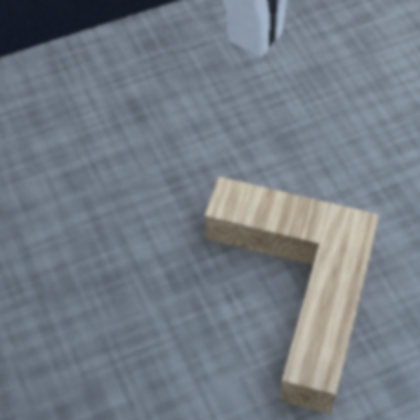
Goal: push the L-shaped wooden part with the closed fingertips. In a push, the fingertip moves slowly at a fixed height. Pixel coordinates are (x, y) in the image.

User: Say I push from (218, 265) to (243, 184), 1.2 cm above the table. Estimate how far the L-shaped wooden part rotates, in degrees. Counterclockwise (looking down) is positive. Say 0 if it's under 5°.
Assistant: -32

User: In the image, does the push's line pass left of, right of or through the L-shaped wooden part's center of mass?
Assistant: Left of it

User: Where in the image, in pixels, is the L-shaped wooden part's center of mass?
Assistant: (307, 272)

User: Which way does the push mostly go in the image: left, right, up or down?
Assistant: up
